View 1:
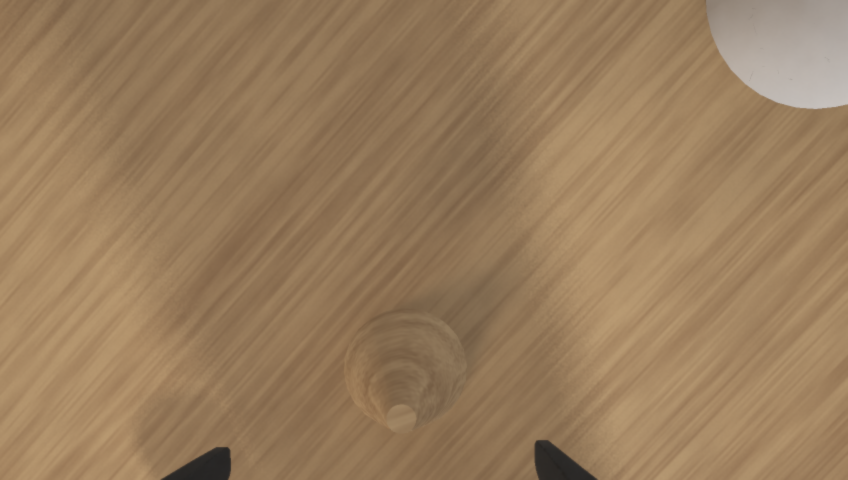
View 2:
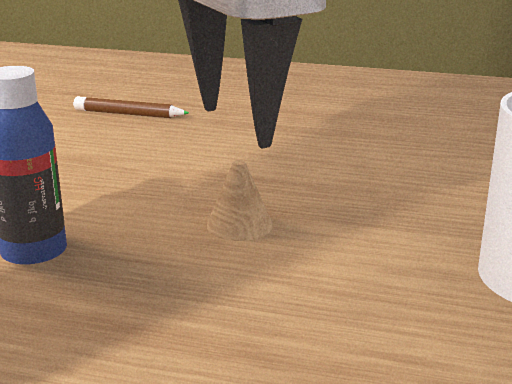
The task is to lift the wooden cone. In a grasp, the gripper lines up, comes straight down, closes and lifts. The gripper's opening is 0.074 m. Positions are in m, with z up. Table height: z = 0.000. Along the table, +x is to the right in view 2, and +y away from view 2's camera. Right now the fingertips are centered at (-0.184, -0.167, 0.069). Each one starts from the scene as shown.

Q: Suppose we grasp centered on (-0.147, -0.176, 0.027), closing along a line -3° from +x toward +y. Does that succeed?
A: No.

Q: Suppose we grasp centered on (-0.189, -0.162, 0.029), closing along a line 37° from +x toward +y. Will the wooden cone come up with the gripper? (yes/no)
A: no

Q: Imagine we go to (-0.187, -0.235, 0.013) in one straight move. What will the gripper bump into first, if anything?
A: Nothing

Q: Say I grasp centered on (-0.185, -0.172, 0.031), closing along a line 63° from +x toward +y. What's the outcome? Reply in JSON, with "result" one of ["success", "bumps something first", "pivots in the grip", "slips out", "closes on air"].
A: {"result": "success"}

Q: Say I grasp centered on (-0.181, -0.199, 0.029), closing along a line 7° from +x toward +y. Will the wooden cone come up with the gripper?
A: No.

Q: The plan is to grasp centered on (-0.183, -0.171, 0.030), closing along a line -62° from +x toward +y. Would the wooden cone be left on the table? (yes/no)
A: no

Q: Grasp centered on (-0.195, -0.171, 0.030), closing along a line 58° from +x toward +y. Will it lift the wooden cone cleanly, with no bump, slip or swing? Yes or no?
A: No

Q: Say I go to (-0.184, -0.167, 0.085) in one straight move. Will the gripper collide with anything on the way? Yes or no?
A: No

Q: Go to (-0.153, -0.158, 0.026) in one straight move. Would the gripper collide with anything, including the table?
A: No.

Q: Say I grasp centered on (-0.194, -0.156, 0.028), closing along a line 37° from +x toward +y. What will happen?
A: The fingers miss it, and close on air.
